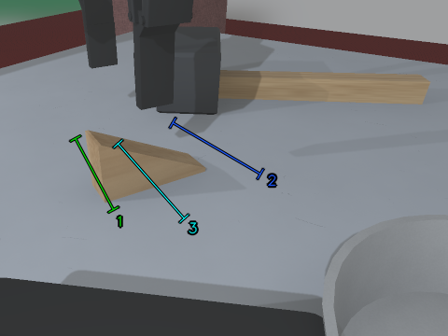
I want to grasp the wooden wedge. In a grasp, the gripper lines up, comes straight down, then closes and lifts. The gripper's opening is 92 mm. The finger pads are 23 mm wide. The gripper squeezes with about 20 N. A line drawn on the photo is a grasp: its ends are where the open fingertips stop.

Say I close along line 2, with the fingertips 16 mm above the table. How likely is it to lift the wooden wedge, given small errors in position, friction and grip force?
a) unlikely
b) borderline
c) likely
a
